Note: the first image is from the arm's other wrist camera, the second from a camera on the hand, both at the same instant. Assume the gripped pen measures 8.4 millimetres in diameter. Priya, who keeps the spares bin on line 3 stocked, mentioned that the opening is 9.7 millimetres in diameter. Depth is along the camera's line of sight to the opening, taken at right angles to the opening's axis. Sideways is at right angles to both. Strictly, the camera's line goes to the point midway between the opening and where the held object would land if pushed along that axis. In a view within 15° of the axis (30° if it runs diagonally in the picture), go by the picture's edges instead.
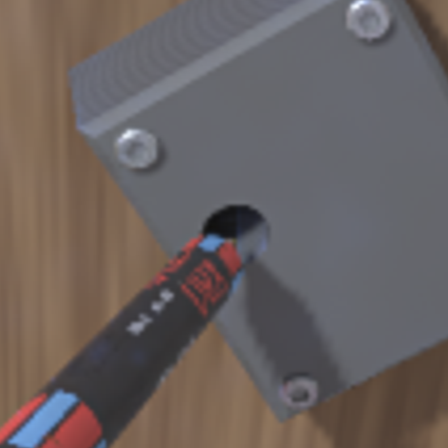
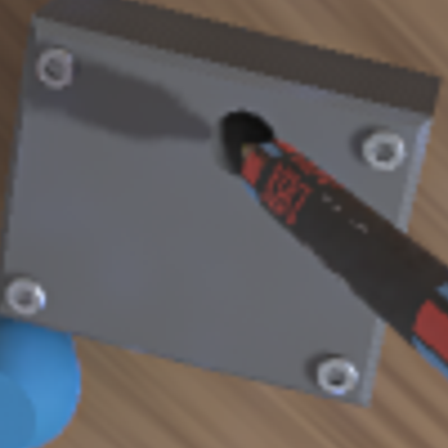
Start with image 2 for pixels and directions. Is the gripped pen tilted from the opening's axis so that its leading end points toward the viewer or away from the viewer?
away
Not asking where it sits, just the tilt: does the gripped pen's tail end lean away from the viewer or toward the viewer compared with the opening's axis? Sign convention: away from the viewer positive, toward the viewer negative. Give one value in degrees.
-18
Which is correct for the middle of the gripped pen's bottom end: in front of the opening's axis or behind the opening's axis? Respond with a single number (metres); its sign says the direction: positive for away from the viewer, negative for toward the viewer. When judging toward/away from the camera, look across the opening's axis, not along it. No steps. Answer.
-0.0004
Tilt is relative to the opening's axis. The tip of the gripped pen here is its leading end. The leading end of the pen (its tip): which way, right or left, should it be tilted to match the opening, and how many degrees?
Right, 20°
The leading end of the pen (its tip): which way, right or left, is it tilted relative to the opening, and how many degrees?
Left, 20°
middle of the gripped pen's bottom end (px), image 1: (234,241)
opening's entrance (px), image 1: (235,235)
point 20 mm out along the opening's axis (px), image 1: (259,314)
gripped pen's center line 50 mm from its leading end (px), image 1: (135,352)
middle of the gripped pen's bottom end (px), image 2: (244,147)
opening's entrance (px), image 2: (243,144)
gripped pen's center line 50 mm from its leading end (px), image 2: (365,251)
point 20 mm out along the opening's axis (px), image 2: (215,194)
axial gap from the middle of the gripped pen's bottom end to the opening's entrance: 0.0019 m
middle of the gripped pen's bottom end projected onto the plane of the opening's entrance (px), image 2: (247,143)
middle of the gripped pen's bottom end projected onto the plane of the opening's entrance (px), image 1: (231,233)
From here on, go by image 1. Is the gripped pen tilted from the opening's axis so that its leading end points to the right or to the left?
right
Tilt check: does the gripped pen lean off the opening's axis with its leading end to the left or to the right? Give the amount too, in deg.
right, 15 degrees
